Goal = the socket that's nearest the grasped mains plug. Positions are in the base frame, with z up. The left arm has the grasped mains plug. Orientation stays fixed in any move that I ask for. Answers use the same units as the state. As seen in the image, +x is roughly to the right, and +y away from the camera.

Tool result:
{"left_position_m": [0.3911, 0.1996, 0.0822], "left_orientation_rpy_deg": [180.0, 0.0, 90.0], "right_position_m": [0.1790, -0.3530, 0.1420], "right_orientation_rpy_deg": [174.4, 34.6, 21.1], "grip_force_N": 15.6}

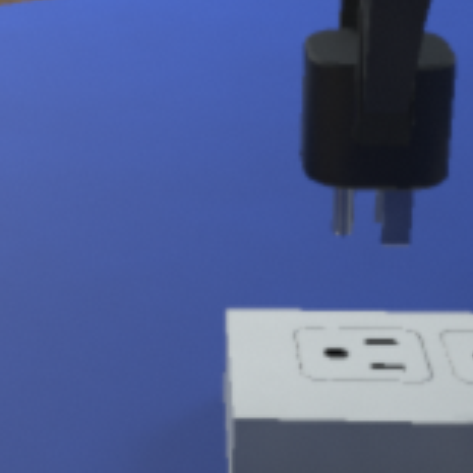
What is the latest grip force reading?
15.6 N
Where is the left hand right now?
[0.3911, 0.1996, 0.0822]
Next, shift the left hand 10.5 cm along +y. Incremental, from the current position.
[0.0000, 0.1050, 0.0000]
